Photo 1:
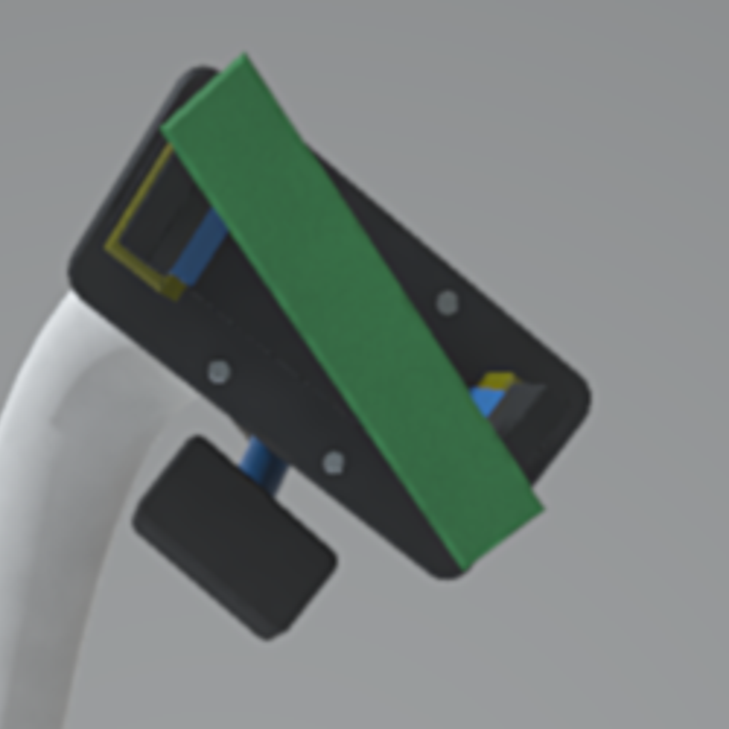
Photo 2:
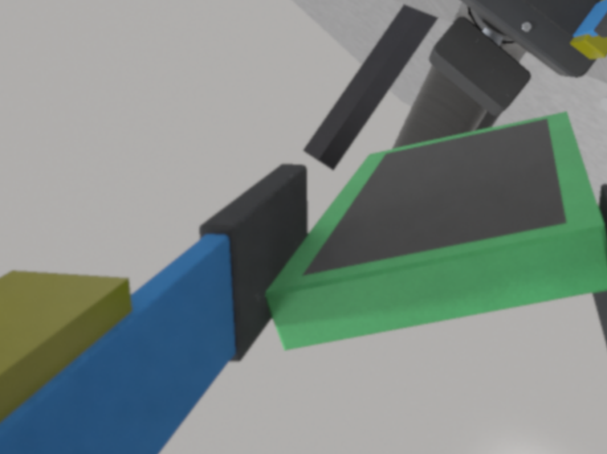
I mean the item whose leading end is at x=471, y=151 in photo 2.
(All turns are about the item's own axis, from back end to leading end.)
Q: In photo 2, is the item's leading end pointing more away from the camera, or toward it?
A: Away

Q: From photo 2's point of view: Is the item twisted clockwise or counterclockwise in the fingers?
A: Counterclockwise
